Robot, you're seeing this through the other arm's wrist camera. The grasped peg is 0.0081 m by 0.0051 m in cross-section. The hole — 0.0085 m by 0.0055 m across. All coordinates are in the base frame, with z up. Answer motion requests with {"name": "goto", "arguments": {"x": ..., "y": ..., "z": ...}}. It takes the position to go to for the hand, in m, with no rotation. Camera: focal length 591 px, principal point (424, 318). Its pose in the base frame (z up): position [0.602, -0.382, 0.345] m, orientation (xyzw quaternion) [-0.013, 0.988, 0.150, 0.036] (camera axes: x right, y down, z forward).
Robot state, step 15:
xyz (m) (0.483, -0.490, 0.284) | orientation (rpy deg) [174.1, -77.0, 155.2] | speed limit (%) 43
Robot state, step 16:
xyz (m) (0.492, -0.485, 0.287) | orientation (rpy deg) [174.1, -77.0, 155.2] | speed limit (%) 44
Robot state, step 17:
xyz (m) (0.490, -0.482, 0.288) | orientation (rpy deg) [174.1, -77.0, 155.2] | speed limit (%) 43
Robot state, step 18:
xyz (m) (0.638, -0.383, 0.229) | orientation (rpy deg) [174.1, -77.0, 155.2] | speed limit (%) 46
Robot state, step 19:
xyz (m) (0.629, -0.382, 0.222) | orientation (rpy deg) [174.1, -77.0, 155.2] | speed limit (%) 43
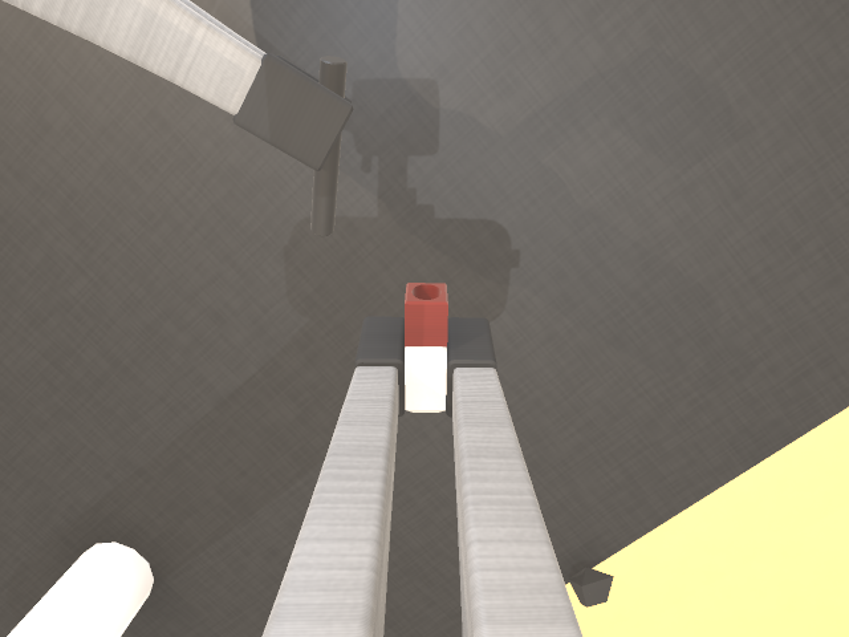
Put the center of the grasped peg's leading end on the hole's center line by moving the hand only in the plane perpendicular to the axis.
{"name": "goto", "arguments": {"x": 0.605, "y": -0.380, "z": 0.242}}

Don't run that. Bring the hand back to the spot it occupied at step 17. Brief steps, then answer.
Now at (0.629, -0.382, 0.222)
Move by (-0.139, -0.100, 0.066)
x: 0.629 - 0.139 = 0.490
y: -0.382 - 0.100 = -0.482
z: 0.222 + 0.066 = 0.288
Answer: {"name": "goto", "arguments": {"x": 0.490, "y": -0.482, "z": 0.288}}
